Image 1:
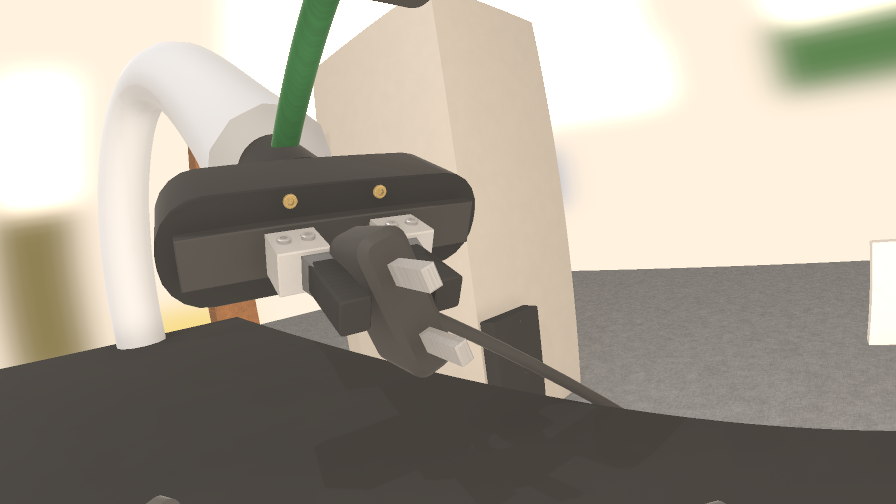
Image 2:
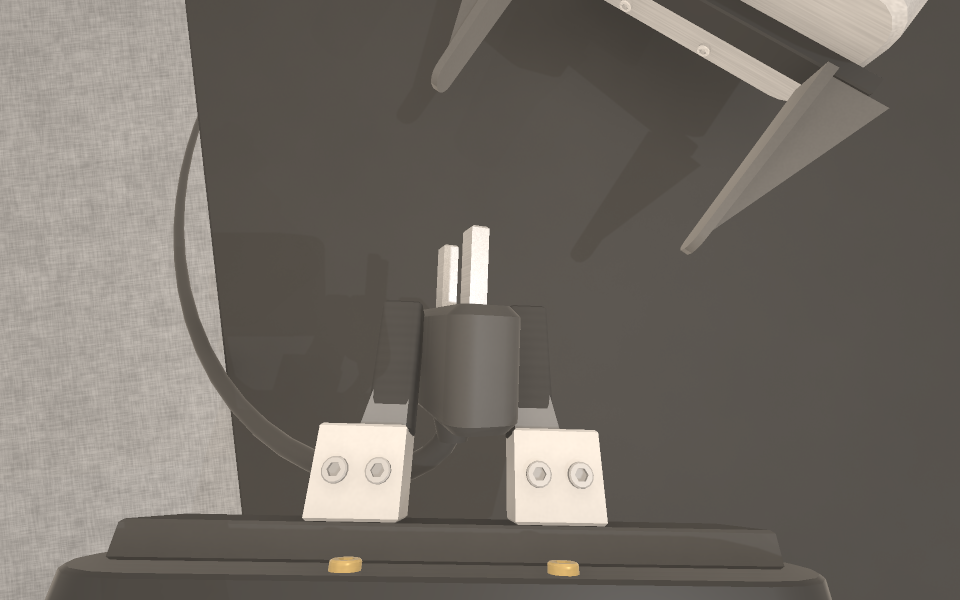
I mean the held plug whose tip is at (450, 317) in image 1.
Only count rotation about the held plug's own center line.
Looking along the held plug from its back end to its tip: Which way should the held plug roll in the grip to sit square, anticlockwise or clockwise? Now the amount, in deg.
19° anticlockwise
